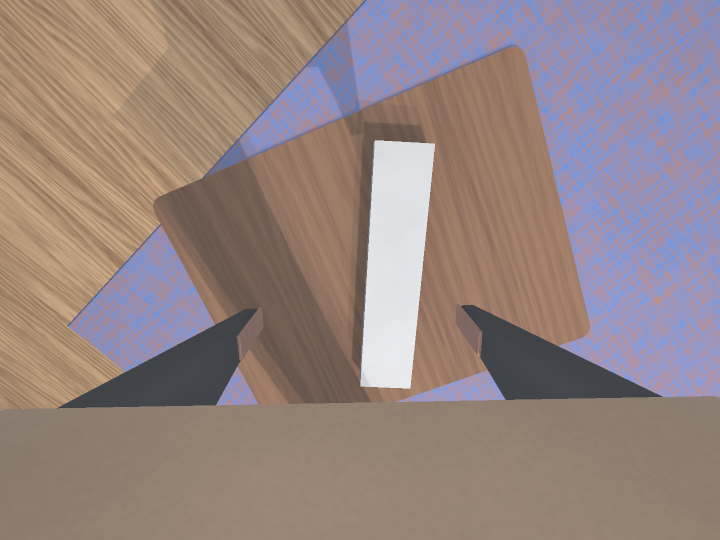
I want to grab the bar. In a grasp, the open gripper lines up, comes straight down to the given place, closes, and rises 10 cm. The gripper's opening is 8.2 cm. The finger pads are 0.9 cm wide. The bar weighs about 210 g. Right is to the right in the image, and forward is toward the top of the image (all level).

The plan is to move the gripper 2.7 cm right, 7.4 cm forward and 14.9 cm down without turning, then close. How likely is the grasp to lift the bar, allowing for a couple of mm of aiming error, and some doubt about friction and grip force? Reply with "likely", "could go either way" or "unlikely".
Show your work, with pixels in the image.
Open fingertips: [340, 157] and [443, 156]
Their height above the table: 0.3 cm
Way in: clear.
The fingers overlap it by 2.3 cm from their tips.
Width at the pads: 4.3 cm
Once gripped, the pads press on it head-on.
Weight: about 210 g
Center of mass: [392, 271], 9.2 cm horizontally from the middle of where it's gripped
The pads can hold that.
Answer: likely

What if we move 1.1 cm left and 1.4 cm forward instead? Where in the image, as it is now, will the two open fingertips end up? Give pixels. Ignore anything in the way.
[234, 284] and [432, 281]

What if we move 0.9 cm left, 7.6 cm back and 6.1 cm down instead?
[282, 389] and [407, 387]

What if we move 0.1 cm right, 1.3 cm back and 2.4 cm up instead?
[250, 375] and [474, 371]

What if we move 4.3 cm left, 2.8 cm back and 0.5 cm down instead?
[176, 369] and [354, 366]

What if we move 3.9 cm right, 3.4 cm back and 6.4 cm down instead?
[356, 328] and [485, 326]

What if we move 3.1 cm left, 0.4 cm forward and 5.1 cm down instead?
[231, 275] and [376, 272]

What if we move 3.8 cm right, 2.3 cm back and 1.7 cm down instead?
[352, 347] and [519, 344]

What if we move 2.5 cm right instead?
[321, 317] and [514, 313]
